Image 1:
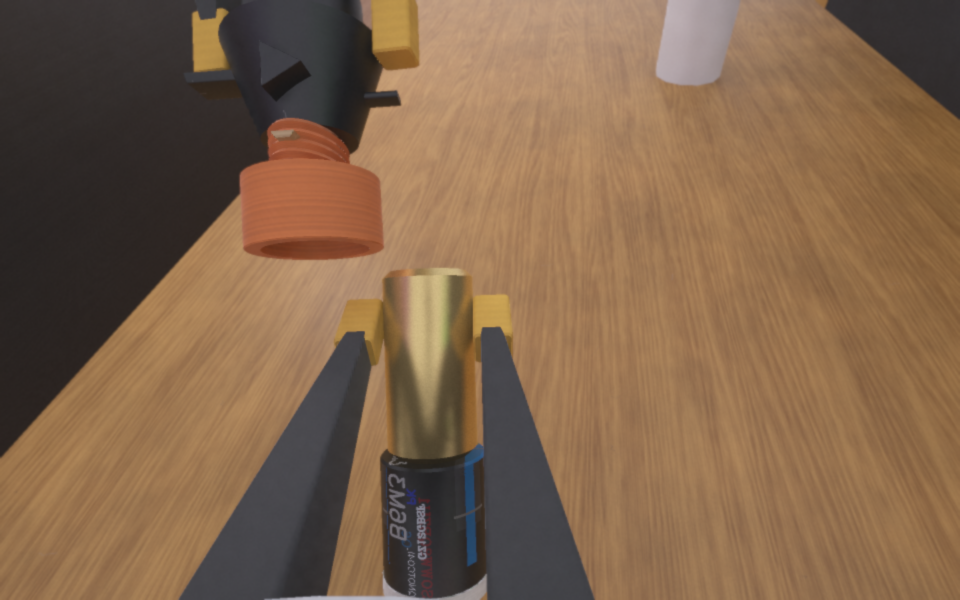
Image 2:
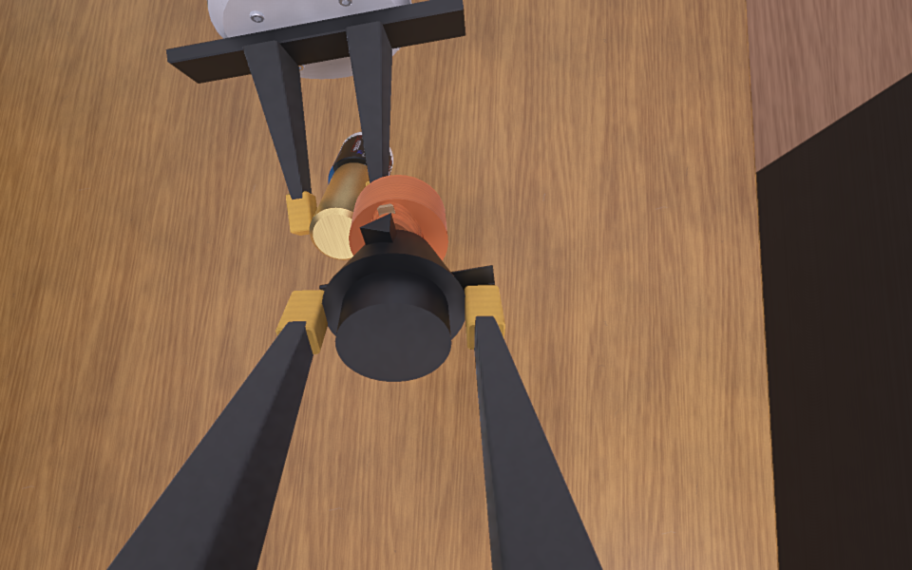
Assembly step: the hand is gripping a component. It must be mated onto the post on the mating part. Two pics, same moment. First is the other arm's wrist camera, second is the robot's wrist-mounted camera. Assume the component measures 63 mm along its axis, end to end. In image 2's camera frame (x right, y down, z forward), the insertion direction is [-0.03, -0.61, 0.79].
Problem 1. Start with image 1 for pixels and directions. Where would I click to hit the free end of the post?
[427, 271]
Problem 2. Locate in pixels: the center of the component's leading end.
[317, 250]
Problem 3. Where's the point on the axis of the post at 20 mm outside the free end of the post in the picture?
[425, 196]
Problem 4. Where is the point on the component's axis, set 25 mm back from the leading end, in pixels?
[311, 152]
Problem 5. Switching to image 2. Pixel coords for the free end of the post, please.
[339, 237]
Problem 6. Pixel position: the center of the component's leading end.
[400, 216]
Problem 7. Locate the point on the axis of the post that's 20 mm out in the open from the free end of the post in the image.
[329, 267]
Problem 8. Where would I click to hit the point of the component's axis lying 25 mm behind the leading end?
[398, 256]
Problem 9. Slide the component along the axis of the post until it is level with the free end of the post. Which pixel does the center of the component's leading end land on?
[401, 209]
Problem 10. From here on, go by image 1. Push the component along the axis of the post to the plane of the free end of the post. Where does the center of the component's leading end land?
[317, 272]
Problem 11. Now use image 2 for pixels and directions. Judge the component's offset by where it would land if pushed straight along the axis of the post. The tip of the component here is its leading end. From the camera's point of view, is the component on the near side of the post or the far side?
The near side.
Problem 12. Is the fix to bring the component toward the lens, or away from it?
Away from the lens, 19.3 mm.
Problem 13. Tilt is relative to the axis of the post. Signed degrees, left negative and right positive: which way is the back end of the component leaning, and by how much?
+3°
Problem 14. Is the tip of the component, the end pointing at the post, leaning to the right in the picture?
No
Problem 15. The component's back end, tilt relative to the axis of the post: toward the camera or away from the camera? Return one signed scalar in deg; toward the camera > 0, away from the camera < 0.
-1
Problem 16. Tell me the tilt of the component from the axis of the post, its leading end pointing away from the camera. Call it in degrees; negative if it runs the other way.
-1
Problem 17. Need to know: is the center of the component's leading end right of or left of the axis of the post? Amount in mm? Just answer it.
19.8 mm right
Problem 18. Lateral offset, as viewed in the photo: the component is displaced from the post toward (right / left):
Right
